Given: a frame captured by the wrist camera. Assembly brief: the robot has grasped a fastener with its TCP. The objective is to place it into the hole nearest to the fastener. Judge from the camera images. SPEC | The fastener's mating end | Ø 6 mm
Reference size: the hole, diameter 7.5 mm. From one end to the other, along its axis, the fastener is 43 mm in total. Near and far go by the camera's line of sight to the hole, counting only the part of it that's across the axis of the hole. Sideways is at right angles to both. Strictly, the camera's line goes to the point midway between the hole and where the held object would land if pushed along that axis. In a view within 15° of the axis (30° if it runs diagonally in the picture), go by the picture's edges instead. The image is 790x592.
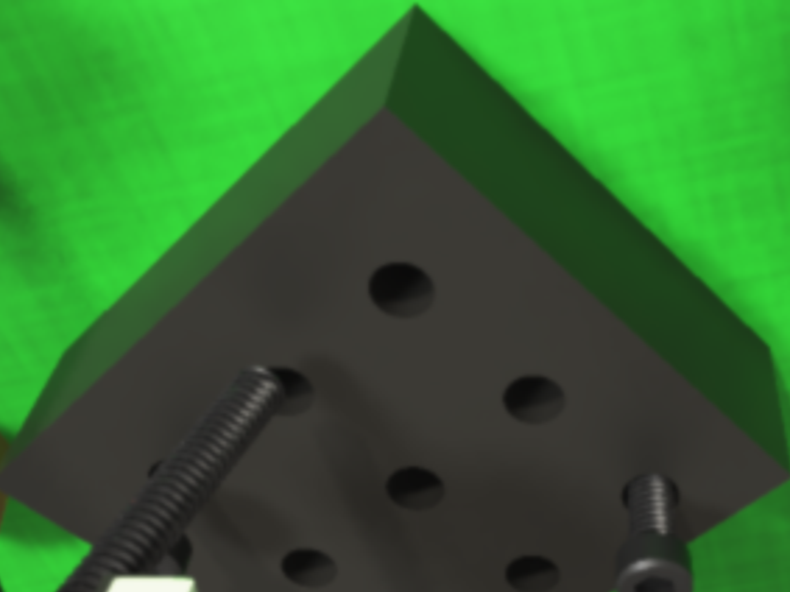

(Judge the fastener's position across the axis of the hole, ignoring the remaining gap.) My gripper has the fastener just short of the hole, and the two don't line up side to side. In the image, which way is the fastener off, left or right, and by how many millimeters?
Left, 2.4 mm
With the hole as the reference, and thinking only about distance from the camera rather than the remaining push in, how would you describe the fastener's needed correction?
Further from the camera
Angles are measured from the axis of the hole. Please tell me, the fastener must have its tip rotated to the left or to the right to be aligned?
To the left.
